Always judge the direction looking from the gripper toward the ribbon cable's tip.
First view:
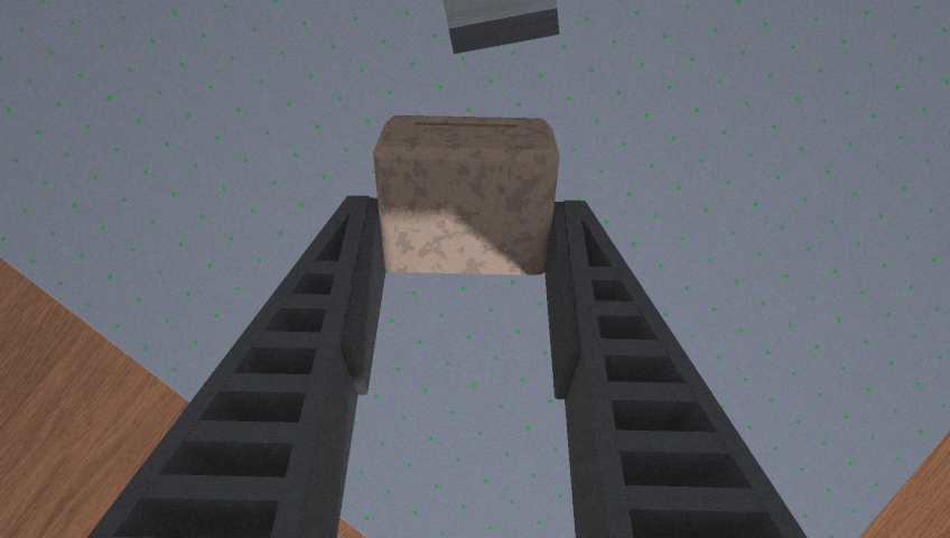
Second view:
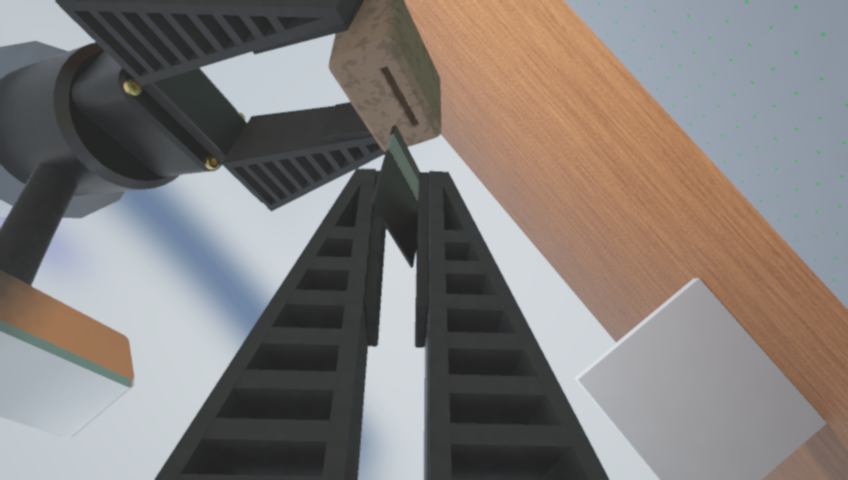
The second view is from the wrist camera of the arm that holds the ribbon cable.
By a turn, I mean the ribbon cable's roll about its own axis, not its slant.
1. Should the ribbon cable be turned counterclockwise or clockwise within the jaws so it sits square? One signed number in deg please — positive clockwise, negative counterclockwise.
26
